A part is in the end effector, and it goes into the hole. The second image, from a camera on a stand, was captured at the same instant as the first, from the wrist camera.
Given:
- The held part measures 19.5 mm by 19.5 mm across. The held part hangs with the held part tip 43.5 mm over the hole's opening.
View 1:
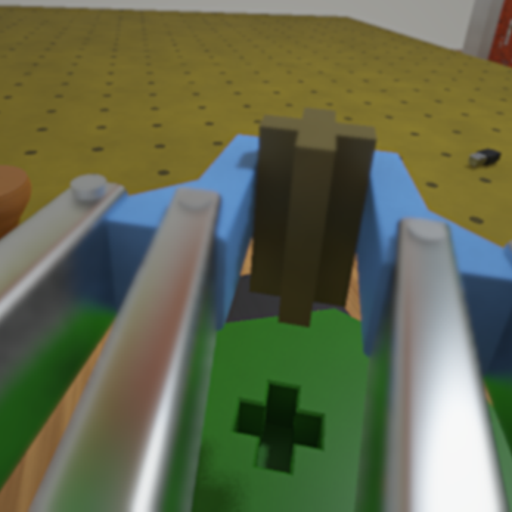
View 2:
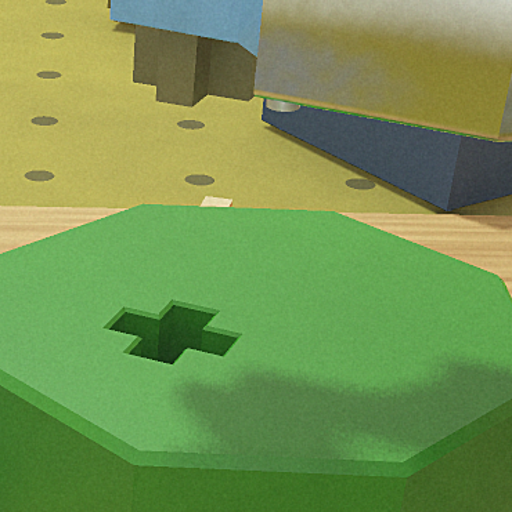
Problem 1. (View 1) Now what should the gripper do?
It's lined up and straight, so guide it straight in.
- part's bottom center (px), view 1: x=298, y=289
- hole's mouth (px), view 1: x=278, y=422
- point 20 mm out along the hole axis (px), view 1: x=285, y=366
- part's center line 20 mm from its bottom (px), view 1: x=308, y=206
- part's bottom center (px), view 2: x=196, y=86
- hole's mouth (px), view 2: x=172, y=330
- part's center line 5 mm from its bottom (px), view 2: x=199, y=54
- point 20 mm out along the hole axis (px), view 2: x=180, y=225
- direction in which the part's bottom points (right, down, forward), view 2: [-0.02, 0.81, 0.59]
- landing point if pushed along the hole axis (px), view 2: x=177, y=330
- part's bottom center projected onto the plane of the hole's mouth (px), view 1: x=281, y=425
